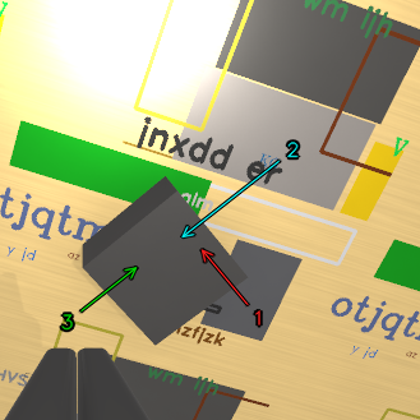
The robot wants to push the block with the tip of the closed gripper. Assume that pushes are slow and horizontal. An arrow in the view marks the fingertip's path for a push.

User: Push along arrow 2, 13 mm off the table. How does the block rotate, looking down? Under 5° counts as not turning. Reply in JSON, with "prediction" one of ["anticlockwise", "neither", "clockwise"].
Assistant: {"prediction": "neither"}

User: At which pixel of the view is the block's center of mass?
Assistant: [160, 260]

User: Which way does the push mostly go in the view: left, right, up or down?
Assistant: left
